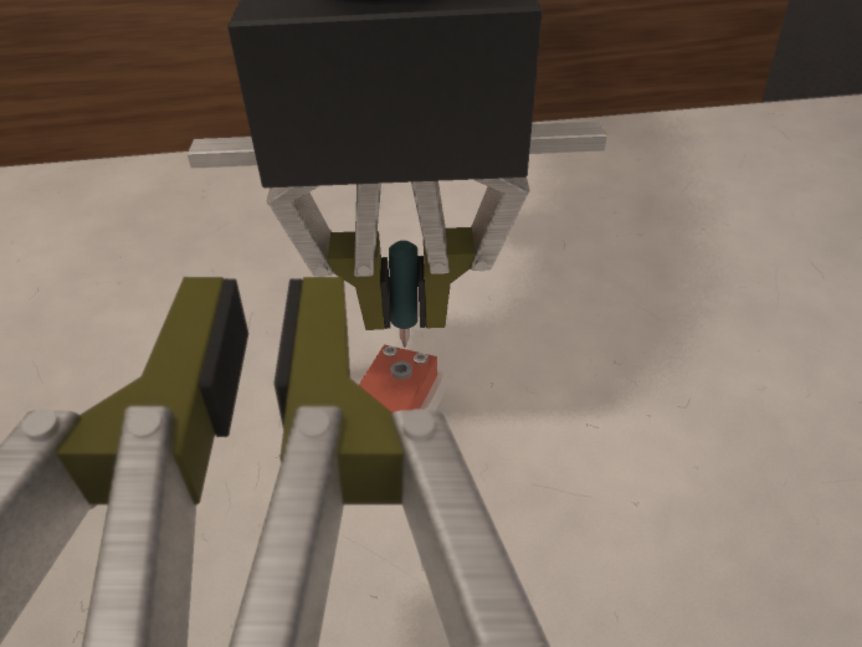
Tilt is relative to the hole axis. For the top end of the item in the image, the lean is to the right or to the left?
right

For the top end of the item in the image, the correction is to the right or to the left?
left

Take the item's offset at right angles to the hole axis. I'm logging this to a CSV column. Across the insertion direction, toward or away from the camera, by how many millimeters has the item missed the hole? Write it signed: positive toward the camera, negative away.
-3.1

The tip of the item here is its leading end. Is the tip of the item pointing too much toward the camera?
No

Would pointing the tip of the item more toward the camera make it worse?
No

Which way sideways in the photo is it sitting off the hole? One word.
right

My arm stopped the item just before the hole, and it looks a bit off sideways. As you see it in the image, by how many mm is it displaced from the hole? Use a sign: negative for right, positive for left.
-1.9 mm
